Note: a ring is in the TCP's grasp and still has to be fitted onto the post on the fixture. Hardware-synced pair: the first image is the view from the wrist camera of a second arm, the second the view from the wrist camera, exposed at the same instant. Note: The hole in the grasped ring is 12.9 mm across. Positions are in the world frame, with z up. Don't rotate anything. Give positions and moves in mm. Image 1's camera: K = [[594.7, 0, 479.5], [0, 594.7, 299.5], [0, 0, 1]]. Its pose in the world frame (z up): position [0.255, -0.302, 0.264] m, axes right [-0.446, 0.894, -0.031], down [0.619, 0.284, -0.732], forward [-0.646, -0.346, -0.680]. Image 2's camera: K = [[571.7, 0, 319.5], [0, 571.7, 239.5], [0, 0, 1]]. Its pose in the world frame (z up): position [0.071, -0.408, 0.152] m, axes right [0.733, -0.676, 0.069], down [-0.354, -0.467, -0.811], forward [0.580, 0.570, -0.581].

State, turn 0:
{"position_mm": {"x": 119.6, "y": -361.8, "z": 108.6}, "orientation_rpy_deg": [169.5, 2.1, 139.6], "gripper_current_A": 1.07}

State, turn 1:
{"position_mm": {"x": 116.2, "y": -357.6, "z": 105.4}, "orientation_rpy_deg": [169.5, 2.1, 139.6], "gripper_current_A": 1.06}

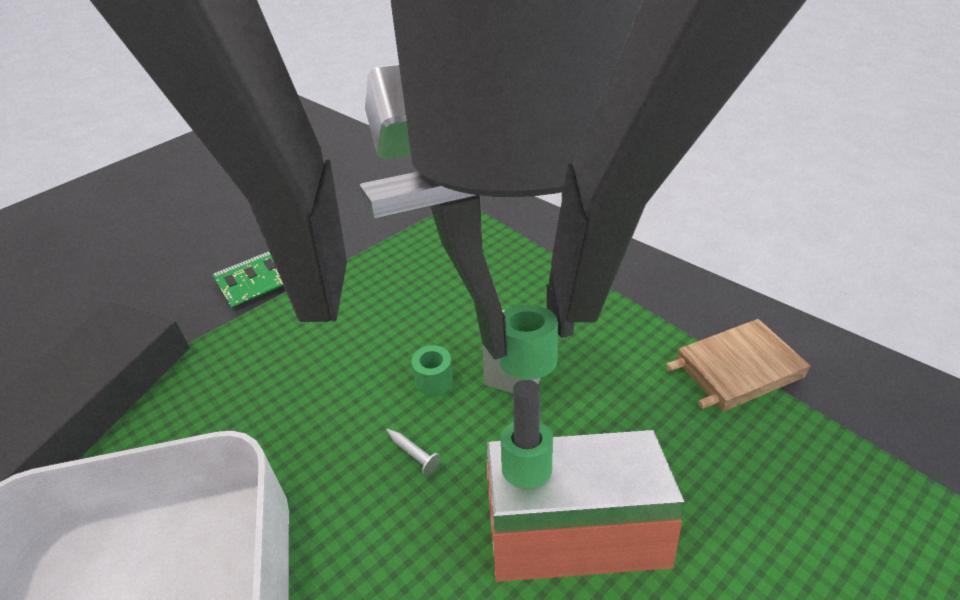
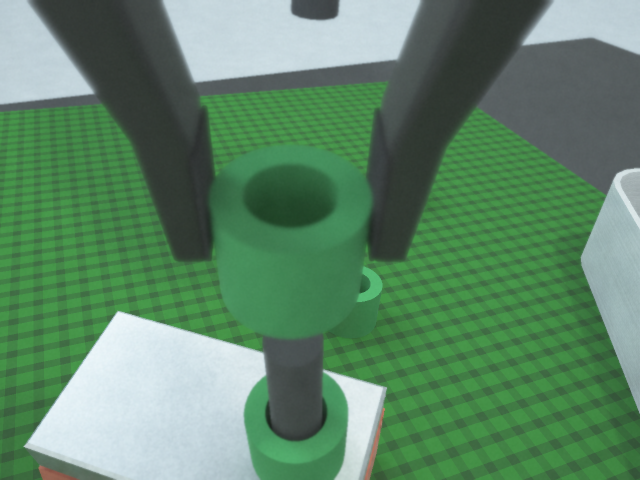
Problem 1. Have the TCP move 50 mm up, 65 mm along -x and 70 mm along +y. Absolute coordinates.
{"x": 51.2, "y": -287.6, "z": 155.4}
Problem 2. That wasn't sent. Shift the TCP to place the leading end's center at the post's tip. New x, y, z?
{"x": 117.7, "y": -357.3, "z": 91.3}
